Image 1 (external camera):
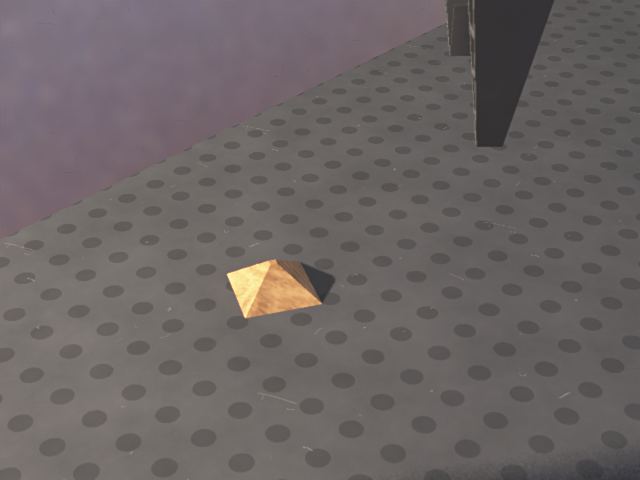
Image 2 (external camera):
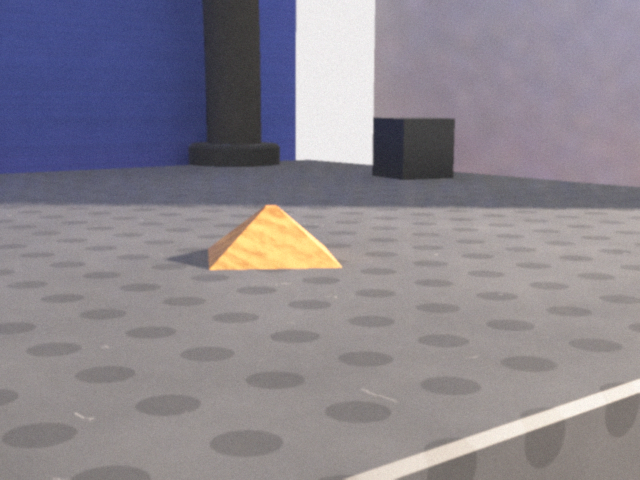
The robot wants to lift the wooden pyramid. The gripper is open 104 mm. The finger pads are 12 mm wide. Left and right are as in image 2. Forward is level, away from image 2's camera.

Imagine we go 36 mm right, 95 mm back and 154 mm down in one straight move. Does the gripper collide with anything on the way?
No
